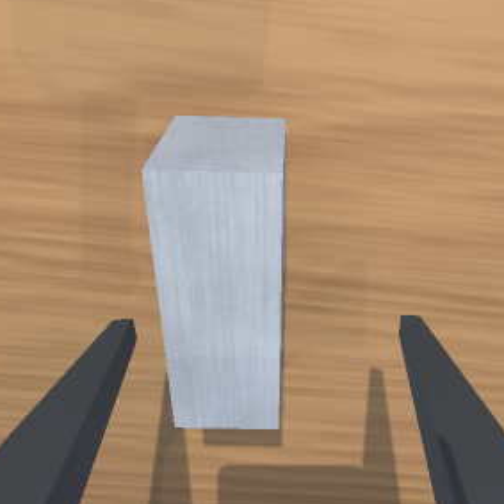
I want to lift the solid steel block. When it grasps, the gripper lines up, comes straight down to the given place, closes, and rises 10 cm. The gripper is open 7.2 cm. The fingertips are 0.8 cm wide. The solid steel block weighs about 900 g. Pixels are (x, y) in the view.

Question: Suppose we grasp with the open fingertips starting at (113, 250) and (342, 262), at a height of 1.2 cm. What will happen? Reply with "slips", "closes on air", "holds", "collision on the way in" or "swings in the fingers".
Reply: holds
